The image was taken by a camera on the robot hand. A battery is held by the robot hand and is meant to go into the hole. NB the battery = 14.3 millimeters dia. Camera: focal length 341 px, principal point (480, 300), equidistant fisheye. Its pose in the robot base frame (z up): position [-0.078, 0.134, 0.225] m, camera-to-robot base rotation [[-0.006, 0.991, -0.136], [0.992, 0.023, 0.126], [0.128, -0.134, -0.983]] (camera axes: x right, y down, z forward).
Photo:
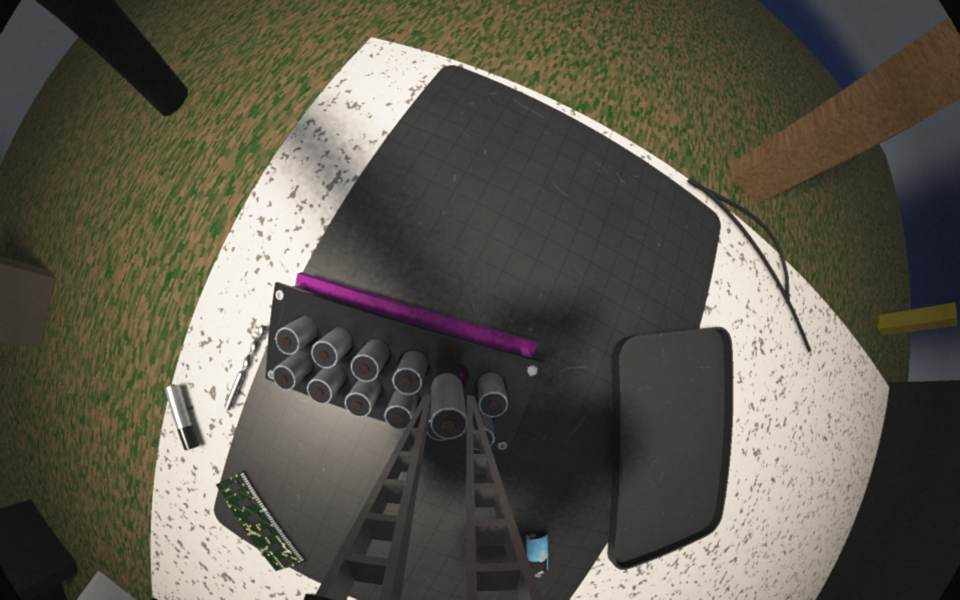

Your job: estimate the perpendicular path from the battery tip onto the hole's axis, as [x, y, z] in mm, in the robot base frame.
[4.6, 3.1, -1.3]
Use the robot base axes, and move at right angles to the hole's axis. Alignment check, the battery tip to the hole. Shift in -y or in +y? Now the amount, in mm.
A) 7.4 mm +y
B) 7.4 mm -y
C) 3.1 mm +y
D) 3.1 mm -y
C
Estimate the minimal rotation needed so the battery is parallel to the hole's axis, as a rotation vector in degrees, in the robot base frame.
[5, 0, -2]
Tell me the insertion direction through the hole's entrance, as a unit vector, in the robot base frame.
[-0.33, 0.09, -0.94]
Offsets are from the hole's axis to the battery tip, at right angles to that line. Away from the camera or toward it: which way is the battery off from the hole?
toward
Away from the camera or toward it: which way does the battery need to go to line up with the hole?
away
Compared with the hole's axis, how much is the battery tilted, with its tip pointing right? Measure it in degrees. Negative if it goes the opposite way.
-5
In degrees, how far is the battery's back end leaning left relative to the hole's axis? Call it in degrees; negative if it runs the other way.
-5
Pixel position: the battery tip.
(446, 372)
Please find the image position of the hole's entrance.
(452, 376)
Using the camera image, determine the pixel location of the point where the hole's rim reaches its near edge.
(454, 363)
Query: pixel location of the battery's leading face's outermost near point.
(447, 359)
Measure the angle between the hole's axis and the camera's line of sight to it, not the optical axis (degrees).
25°
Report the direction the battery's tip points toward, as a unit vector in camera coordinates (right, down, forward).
[-0.11, -0.20, 0.97]
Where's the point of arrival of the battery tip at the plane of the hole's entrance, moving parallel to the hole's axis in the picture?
(446, 367)
